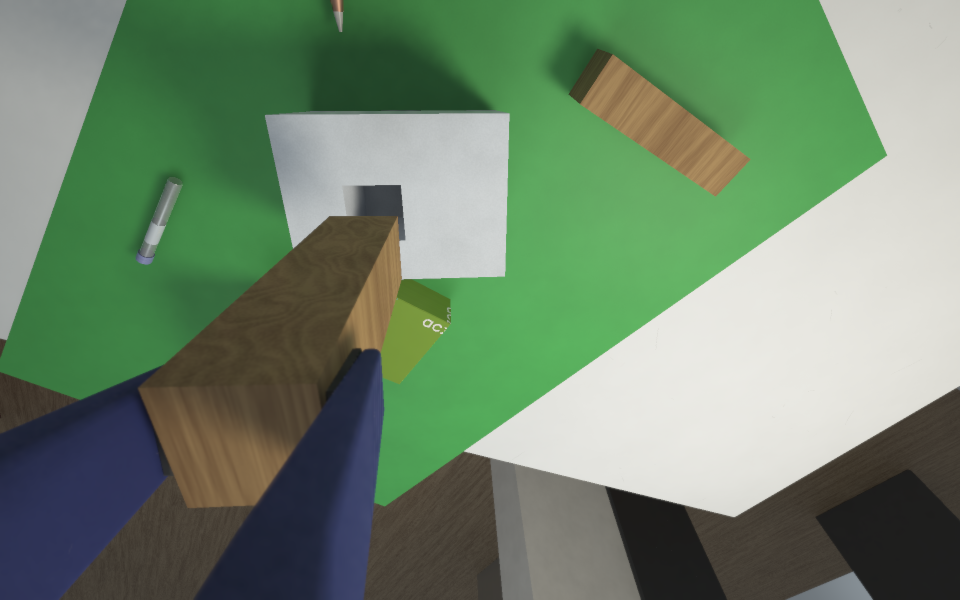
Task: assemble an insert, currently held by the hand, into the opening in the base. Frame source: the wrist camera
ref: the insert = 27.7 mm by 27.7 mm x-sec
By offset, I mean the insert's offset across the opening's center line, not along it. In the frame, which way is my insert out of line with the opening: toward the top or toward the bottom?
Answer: bottom

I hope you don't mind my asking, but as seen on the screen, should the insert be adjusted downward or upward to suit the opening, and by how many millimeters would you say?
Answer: Upward, 4.3 mm

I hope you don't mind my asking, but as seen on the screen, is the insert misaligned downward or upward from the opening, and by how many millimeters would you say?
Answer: Downward, 4.3 mm

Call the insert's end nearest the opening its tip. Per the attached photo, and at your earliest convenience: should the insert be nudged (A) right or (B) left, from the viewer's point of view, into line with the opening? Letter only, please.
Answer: B
